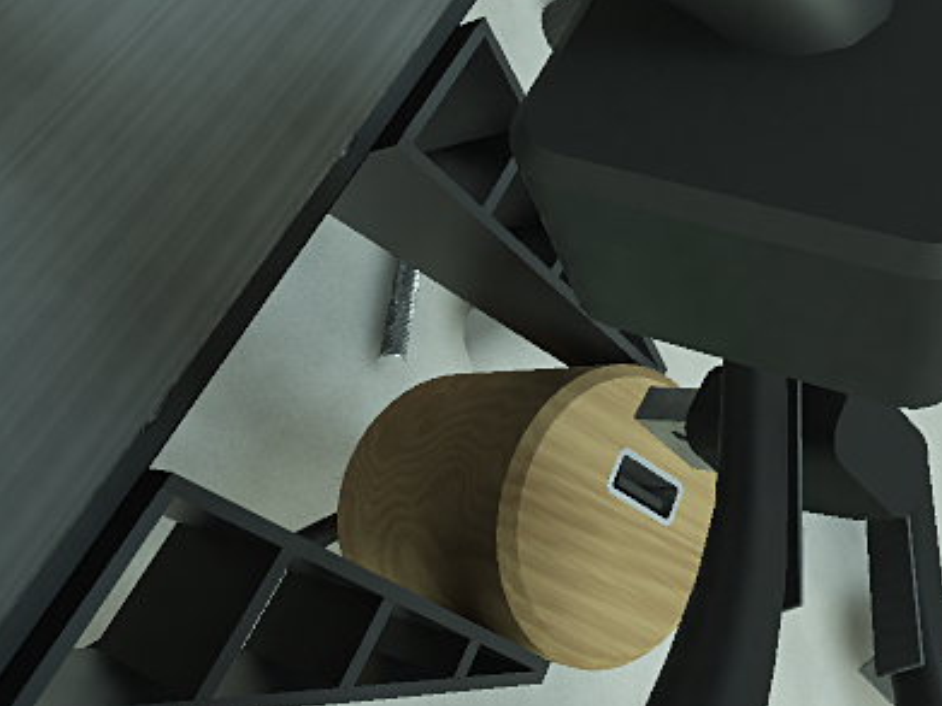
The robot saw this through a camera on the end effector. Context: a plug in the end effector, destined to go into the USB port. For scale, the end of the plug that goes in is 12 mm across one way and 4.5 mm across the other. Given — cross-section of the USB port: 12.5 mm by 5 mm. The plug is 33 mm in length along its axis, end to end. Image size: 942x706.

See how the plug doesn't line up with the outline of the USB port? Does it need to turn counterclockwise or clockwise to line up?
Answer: counterclockwise
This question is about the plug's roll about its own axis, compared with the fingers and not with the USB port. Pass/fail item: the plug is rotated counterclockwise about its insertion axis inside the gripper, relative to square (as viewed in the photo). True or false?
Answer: False
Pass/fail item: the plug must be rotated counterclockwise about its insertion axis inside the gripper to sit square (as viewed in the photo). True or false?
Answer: True
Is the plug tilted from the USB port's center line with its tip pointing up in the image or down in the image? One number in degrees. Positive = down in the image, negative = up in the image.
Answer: -3
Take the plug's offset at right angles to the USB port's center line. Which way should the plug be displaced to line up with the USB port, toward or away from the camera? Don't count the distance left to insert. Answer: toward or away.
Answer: away
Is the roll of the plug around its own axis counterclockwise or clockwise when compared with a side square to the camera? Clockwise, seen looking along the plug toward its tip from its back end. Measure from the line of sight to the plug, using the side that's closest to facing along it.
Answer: clockwise
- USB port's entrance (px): [646, 487]
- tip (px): [671, 427]
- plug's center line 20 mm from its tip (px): [788, 439]
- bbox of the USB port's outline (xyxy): [611, 453, 679, 520]
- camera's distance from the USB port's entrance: 16.1 cm
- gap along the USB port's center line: 27 mm
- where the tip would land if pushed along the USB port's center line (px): [545, 426]
